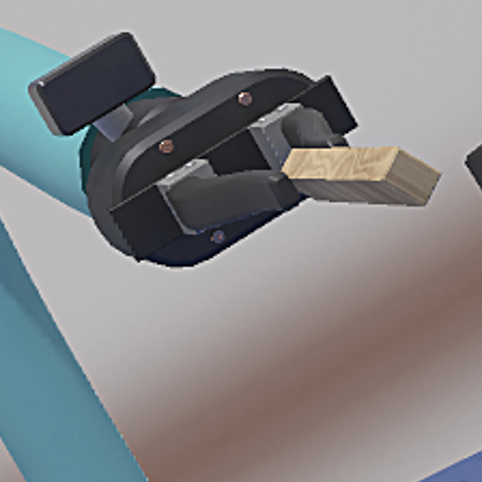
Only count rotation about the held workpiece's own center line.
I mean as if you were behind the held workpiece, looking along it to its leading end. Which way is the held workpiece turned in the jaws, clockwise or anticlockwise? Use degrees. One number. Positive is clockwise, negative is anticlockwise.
30
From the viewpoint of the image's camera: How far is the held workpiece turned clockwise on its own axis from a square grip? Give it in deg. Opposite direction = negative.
-30
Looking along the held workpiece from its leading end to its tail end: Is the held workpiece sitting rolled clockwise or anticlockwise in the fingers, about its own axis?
Anticlockwise
